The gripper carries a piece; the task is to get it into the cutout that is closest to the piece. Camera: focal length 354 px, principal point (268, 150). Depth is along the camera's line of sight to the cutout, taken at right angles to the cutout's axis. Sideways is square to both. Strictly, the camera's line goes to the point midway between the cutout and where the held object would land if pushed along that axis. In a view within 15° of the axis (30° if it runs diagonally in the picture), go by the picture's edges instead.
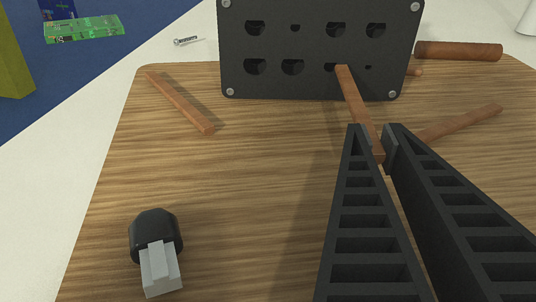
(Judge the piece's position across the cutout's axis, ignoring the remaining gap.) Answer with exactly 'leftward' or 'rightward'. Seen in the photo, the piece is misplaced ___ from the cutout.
rightward
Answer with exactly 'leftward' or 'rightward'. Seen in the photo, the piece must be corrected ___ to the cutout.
leftward
